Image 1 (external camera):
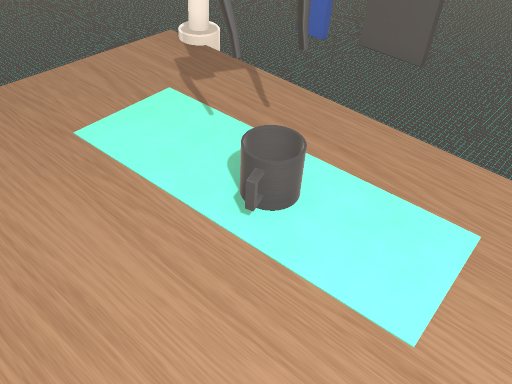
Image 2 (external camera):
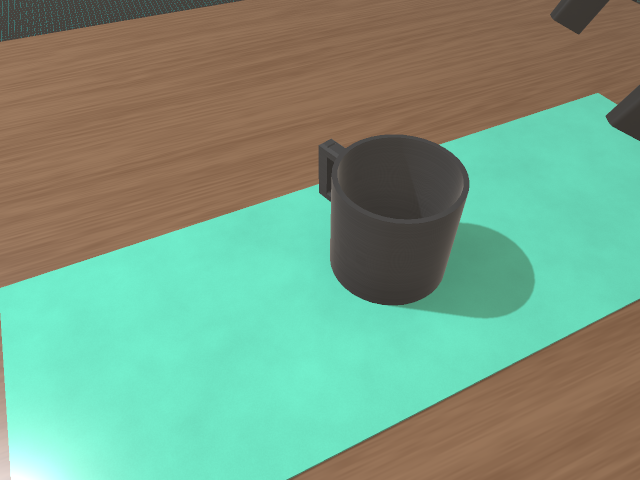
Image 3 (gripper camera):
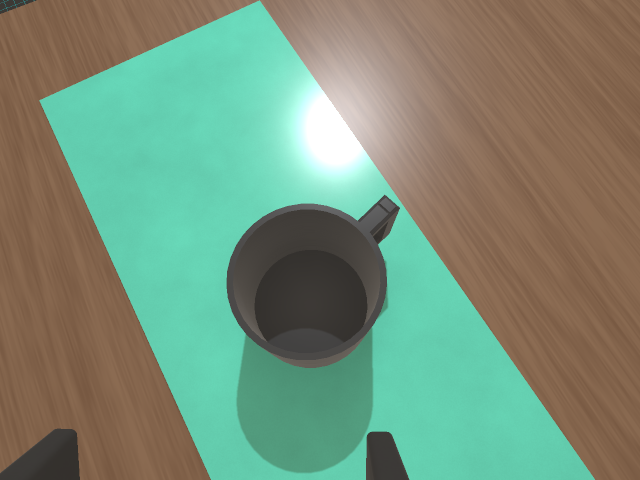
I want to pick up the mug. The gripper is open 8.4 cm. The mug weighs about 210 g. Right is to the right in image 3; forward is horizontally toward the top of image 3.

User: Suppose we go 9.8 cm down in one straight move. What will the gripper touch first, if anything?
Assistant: Nothing
